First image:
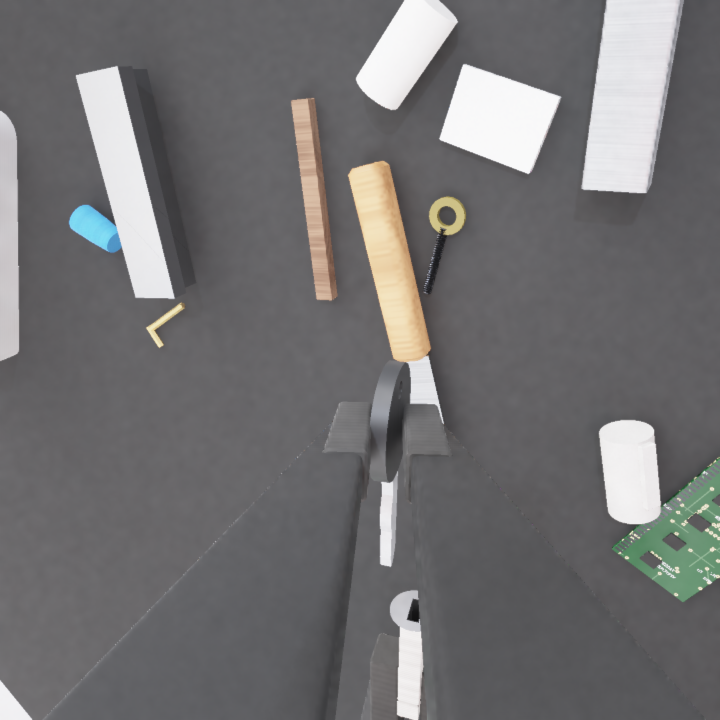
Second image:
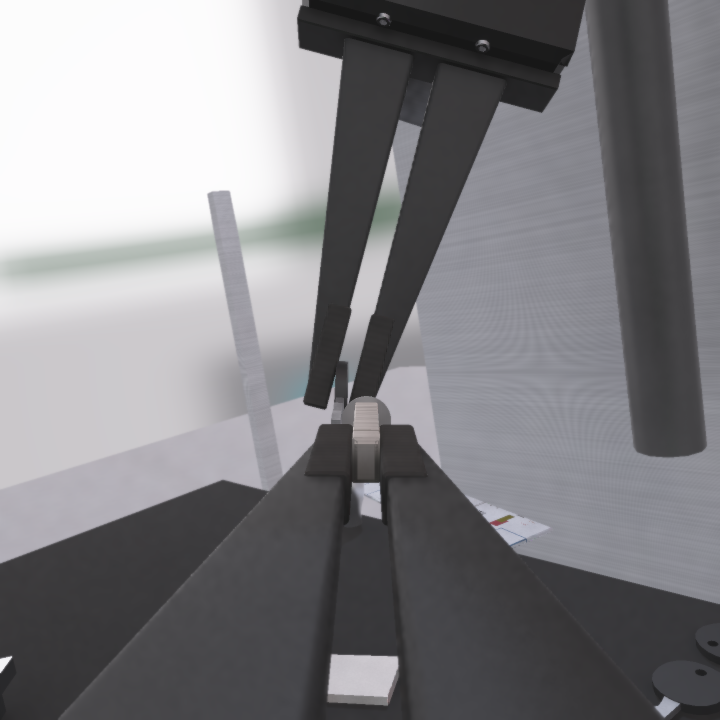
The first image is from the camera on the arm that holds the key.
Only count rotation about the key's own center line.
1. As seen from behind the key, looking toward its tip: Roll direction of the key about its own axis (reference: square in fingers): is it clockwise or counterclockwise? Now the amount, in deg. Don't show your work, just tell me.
Clockwise, 12 degrees
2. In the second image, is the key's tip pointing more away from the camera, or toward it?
Toward
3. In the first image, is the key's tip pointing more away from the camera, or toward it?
Away
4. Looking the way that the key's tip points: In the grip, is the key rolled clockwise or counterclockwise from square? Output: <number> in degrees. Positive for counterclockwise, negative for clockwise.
-12
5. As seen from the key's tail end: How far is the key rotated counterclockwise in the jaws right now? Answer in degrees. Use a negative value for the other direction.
-12
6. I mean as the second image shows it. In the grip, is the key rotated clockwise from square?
No
